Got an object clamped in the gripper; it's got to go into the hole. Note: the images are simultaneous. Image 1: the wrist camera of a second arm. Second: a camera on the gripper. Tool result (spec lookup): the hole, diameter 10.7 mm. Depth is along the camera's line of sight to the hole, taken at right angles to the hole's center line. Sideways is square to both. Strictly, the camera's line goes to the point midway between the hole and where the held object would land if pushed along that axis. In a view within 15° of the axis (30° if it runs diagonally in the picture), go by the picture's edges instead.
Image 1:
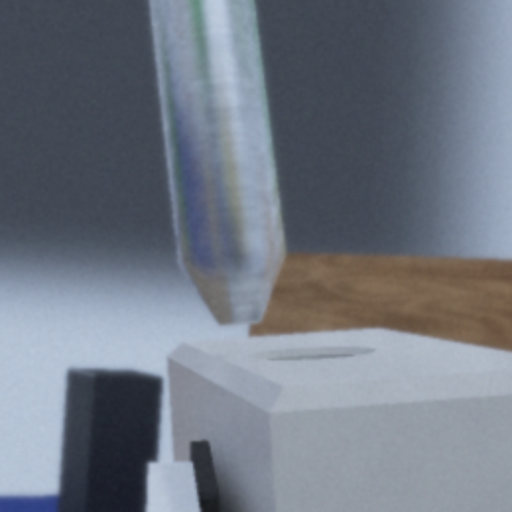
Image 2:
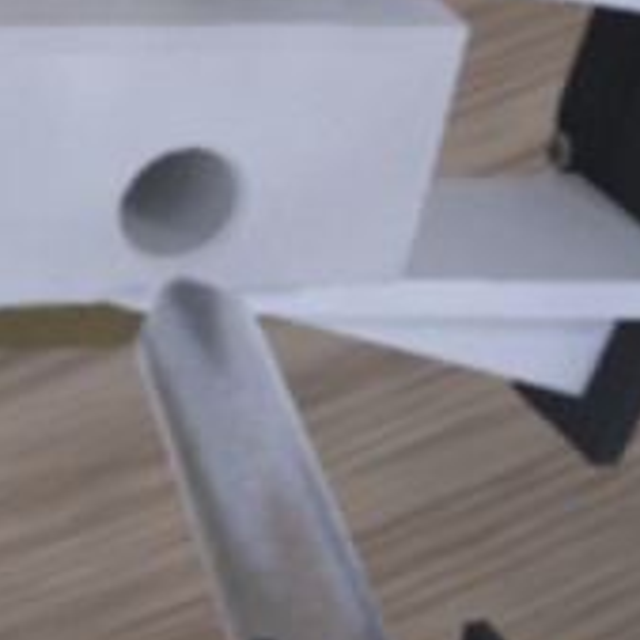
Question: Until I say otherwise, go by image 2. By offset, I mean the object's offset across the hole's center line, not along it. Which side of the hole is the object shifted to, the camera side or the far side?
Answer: The far side, 5 mm.
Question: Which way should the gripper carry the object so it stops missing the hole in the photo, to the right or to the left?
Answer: It should carry it to the right.
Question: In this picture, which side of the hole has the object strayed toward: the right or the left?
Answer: It has strayed toward the left.
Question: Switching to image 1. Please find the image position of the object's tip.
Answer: [240, 323]
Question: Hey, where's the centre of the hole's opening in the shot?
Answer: [310, 353]
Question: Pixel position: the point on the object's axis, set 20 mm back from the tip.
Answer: [215, 118]
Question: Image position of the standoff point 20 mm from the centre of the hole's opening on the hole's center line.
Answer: [296, 142]
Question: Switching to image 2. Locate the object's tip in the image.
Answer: [179, 295]
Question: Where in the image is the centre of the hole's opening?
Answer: [182, 208]
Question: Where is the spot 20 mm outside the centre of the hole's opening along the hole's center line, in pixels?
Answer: [279, 348]
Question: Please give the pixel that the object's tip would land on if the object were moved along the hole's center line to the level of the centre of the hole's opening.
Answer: [165, 274]
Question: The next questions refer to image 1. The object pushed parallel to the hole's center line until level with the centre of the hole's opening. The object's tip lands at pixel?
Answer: [242, 357]
